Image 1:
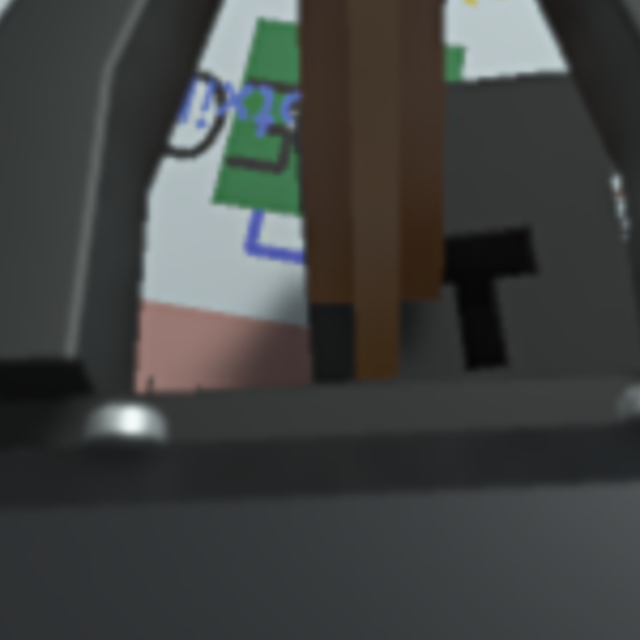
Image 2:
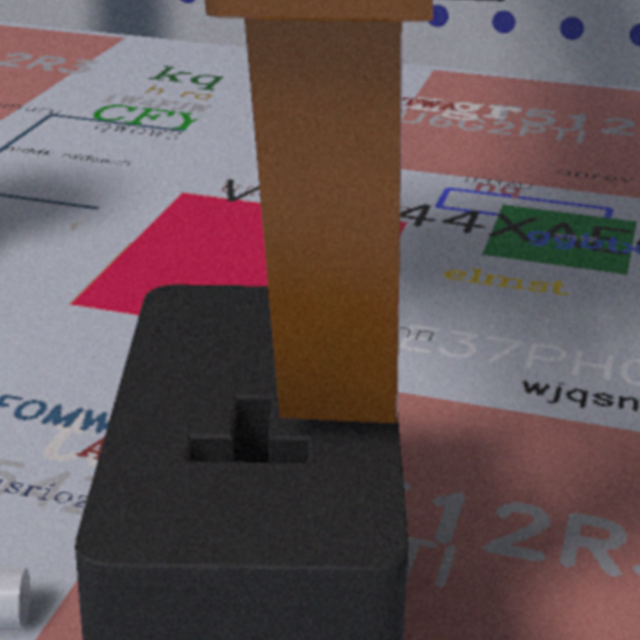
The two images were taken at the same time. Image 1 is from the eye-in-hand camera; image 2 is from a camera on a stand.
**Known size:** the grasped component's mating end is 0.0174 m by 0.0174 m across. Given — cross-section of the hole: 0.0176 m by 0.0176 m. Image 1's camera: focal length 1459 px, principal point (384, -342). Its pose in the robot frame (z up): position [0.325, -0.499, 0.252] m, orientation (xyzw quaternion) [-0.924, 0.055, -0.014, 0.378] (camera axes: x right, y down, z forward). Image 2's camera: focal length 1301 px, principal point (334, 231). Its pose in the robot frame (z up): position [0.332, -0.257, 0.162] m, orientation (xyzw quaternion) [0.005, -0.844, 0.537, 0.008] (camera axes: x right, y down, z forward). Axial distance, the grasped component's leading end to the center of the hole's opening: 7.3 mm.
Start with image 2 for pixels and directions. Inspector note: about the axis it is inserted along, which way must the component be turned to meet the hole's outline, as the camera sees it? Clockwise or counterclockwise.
counterclockwise

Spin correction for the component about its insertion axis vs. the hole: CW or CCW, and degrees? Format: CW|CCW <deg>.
CCW 4

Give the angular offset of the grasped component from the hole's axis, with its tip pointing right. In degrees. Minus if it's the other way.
3

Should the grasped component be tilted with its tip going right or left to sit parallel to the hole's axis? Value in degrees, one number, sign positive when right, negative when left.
-3

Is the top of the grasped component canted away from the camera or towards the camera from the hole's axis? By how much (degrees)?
Towards, 19°

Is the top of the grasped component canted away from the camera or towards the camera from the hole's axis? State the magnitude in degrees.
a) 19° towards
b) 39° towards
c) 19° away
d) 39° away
a

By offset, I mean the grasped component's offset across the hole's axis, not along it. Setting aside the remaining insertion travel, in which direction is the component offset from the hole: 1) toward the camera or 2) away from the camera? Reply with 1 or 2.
2

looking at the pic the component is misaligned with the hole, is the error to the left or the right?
to the right

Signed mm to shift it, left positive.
13.9 mm
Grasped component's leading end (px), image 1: (376, 318)
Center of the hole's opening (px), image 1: (475, 299)
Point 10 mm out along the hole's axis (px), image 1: (478, 269)
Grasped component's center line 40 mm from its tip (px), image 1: (372, 81)
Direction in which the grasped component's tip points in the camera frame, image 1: [0.01, 0.89, 0.45]
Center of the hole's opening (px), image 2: (251, 427)
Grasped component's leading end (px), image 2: (342, 375)
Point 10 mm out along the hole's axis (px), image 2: (250, 370)
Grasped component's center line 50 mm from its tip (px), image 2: (333, 119)
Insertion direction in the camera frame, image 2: [-0.02, 0.91, 0.42]
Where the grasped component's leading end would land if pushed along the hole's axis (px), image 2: (341, 415)
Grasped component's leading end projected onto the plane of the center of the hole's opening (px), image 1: (377, 339)

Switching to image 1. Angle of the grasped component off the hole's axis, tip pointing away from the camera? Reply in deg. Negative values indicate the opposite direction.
-19

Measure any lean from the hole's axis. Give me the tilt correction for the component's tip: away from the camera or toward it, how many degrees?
Away from the camera, 19°
